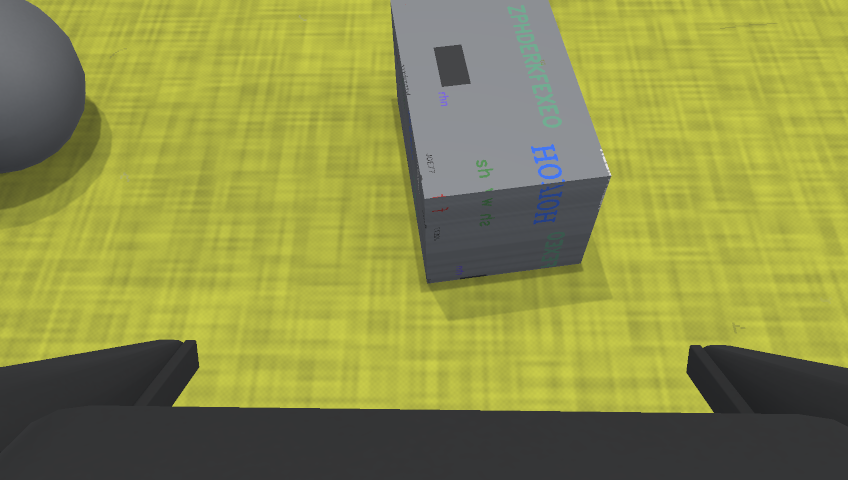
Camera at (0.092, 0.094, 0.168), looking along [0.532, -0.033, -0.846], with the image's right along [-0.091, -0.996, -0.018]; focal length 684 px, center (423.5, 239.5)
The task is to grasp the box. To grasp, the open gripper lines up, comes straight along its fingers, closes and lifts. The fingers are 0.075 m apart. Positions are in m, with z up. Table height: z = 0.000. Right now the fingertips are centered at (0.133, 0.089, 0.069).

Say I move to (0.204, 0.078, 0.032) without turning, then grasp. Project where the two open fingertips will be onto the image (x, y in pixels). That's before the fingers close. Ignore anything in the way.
(309, 146) and (603, 147)

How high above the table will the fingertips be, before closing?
0.032 m

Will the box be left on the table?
No.
